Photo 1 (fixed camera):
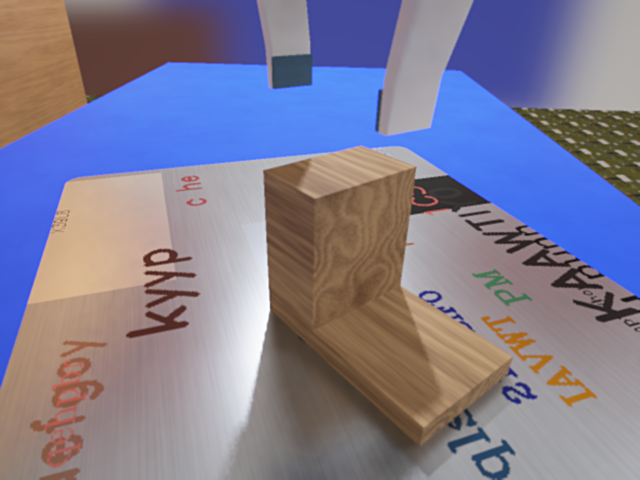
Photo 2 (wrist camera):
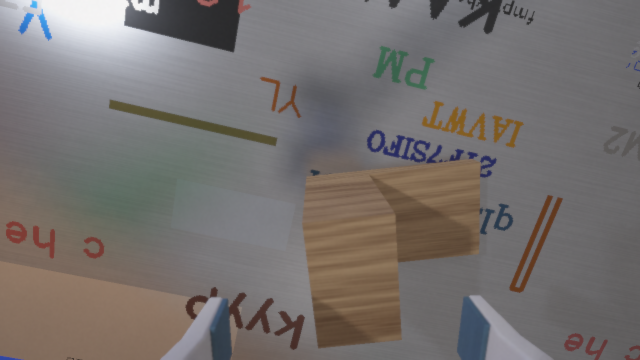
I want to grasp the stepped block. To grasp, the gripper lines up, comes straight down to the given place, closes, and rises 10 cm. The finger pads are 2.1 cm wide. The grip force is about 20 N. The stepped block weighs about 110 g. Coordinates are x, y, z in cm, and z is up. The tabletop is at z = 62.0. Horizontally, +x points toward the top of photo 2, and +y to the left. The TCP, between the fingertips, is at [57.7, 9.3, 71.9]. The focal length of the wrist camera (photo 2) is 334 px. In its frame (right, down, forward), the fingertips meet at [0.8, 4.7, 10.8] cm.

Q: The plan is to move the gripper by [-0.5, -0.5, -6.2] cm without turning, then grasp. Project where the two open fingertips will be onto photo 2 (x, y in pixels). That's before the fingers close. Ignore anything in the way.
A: [271, 252] and [417, 251]

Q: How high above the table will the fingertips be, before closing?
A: 3.8 cm

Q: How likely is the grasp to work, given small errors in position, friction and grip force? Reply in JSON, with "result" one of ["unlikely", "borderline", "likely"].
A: {"result": "likely"}
